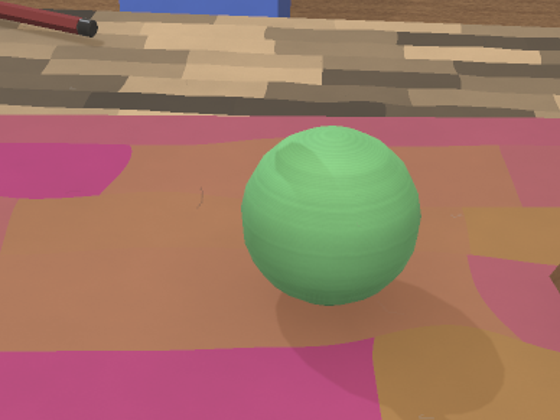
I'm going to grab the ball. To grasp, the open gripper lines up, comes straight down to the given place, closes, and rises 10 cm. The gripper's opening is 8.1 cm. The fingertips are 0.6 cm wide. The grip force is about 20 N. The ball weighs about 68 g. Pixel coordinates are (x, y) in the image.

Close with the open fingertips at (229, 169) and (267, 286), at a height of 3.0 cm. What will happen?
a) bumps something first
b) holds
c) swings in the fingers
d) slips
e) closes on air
d
